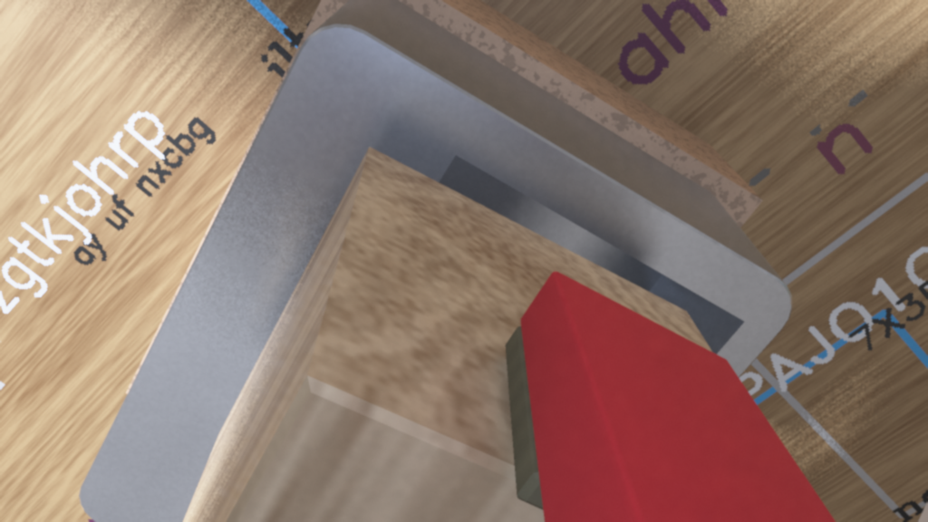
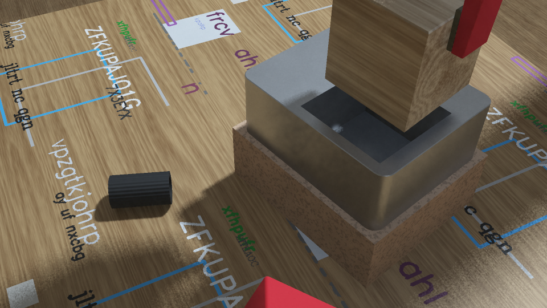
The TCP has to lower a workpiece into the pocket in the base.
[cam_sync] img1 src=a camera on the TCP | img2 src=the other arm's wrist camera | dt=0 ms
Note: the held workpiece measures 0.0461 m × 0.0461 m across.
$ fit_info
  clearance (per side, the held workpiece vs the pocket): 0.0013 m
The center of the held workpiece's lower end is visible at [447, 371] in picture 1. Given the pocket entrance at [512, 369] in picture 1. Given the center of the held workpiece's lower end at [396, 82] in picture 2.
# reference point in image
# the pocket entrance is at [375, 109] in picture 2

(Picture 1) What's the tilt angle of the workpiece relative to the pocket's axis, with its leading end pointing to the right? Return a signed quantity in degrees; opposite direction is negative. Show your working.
Leading end at [447, 371]
20 mm back along its center line: [450, 467]
If it were straight, that would be at [442, 470]
The difference has a component of 8.0 px to the right
At about 8.96 px/mm, that's 8.0 / 8.96 = 0.9 mm
Its back end leans asin(0.9 / 20) = 3° that way, so its leading end points to the left
So: -3
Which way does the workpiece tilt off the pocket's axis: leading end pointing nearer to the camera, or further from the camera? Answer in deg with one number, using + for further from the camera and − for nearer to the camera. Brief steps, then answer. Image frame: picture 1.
Leading end at [447, 371]
20 mm back along its center line: [450, 467]
If it were straight, that would be at [442, 470]
The difference has a component of 3.1 px nearer to the camera
At about 7.12 px/mm, that's 3.1 / 7.12 = 0.4 mm
Its back end leans asin(0.4 / 20) = 1° that way, so its leading end points further from the camera
So: 1
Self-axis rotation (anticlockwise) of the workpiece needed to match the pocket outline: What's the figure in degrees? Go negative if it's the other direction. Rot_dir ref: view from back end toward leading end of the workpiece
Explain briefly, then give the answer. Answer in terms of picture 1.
Across its leading end, its midline runs from [293, 301] to [586, 435]
Matched to the pocket, that would run from [295, 297] to [584, 438]
So it's rolled about 2° anticlockwise
So: -2
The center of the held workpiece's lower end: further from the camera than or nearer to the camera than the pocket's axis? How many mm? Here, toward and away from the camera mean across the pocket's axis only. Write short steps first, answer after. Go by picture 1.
Picture 1: leading end at [447, 371], pocket at [512, 369]
Picture 2: leading end at [396, 82], pocket at [375, 109]
Let g be the gap along the axis, d the offset away from picture 1's camera, and s the offset to the right in picture 1
s ≈ -9.3 mm
In picture 1 it looks -0.5 mm out along the axis: 0.55 g + 0.84 d + 0.06 s = -0.5
In picture 2 it looks 13.7 mm out along the axis: 0.77 g + 0.04 d - 0.64 s = 13.7
Solving: g = 10.4 mm, d = -6.7 mm
So: 6.7 mm nearer
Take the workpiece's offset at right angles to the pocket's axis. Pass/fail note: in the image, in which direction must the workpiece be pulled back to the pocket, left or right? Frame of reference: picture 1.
Right
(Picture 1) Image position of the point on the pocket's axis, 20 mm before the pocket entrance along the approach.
[520, 456]
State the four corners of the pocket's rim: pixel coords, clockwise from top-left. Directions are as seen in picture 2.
[300, 106], [372, 64], [451, 113], [379, 163]
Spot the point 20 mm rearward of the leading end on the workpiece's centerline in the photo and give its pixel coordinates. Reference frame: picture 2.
[404, 46]
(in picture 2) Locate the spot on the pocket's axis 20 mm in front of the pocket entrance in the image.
[381, 74]
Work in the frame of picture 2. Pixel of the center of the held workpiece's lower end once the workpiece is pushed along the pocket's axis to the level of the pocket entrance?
[393, 99]
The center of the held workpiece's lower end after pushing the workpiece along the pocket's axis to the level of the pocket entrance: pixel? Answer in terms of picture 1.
[448, 332]
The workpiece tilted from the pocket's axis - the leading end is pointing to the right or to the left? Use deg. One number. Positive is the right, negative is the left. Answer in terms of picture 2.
-1
